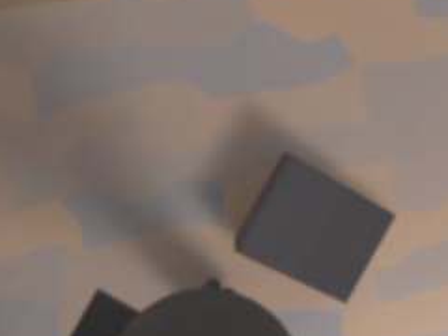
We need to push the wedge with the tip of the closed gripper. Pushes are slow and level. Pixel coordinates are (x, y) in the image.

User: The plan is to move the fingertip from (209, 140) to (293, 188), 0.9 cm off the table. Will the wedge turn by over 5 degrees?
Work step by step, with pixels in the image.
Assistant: In the image, it goes mostly right.
The center of mass is at (301, 221).
The push's line passes above the center of mass.
Pushing right, above the center of mass, turns it clockwise.
Answer: Yes.
